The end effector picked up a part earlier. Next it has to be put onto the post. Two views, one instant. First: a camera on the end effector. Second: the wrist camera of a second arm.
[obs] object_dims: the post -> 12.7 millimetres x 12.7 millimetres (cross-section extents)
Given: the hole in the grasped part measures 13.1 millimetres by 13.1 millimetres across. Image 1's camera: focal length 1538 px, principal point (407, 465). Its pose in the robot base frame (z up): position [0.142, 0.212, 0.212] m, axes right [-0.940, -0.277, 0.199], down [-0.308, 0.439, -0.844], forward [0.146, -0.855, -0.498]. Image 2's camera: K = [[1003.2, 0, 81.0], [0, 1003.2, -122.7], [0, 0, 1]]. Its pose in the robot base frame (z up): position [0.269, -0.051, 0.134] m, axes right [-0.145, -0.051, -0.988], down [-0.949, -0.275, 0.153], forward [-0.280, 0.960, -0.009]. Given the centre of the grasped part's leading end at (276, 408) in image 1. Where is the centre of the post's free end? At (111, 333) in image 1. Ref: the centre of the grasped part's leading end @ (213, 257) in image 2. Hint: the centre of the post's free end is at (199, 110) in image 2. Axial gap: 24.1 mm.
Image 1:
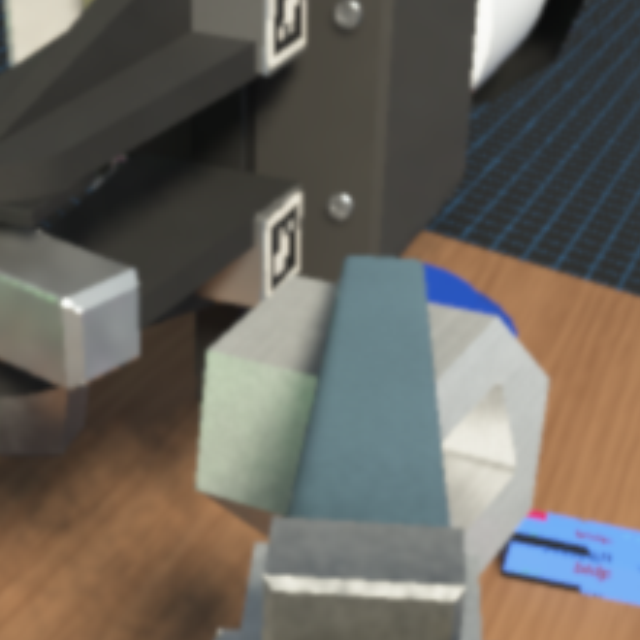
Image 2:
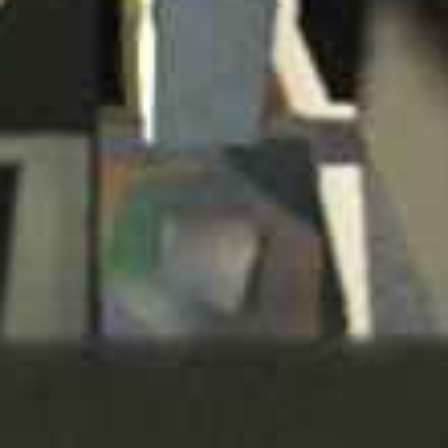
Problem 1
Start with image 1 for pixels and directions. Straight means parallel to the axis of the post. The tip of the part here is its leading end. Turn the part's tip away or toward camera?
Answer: toward
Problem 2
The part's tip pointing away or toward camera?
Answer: away
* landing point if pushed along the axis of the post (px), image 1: (128, 344)
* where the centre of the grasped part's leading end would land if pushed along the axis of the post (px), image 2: (224, 129)
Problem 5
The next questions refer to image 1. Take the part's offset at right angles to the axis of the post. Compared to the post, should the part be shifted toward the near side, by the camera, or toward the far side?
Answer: Toward the near side, 3.8 mm.
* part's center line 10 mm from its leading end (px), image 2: (198, 303)
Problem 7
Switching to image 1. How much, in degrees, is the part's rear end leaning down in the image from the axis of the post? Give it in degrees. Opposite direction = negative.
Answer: -6.9
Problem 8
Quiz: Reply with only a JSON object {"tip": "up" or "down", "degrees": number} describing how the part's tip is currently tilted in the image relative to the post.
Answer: {"tip": "down", "degrees": 6.9}
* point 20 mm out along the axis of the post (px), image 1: (235, 386)
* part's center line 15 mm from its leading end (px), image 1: (379, 434)
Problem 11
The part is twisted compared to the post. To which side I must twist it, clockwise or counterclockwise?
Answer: Clockwise
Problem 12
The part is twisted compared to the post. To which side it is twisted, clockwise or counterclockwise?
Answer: Counterclockwise
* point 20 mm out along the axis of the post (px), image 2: (192, 218)
